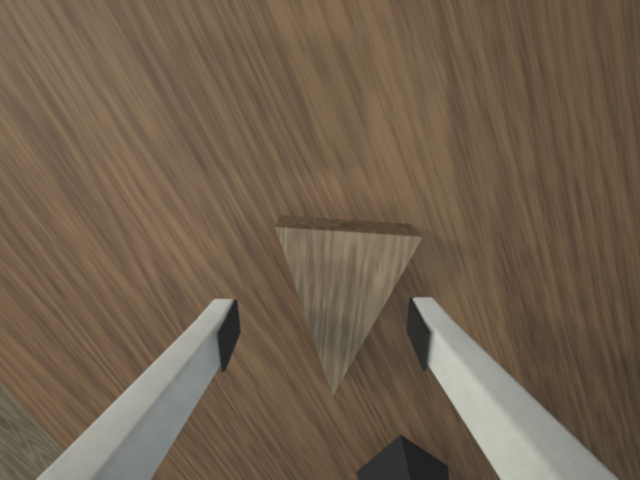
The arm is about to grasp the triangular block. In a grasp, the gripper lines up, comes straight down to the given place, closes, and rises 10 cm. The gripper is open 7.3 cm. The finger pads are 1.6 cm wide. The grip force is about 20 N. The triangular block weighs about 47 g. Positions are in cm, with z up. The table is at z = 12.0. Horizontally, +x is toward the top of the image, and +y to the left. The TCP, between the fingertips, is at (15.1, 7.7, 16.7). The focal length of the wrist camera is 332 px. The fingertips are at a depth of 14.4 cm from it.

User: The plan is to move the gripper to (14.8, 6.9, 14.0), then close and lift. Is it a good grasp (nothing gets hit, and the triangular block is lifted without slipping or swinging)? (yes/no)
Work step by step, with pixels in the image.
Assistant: Open fingertips: (266, 293) and (408, 292)
Their height above the table: 2.0 cm
Way in: clear.
The fingers overlap it by 0.3 cm from their tips.
Width at the pads: 5.1 cm
Once gripped, the pads press on it about 20° from head-on.
Weight: about 47 g
Center of mass: (341, 283), 0.1 cm horizontally from the middle of where it's gripped
The pads can hold that.
Answer: yes

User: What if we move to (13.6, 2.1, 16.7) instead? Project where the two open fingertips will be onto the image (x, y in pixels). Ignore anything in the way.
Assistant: (365, 345) and (528, 344)

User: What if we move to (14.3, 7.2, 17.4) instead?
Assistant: (248, 341) and (422, 340)

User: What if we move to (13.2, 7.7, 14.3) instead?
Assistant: (253, 323) and (392, 322)

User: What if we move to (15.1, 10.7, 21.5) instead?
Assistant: (98, 402) and (343, 401)
